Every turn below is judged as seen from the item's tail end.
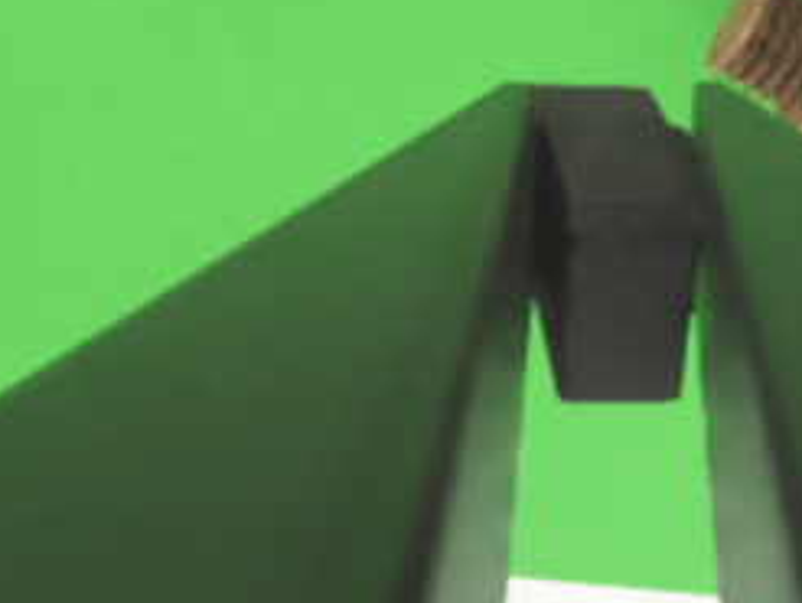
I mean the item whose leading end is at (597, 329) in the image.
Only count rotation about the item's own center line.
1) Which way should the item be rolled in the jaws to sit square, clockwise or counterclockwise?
clockwise
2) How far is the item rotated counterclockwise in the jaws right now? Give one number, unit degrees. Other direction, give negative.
9
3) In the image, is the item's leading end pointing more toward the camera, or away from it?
away
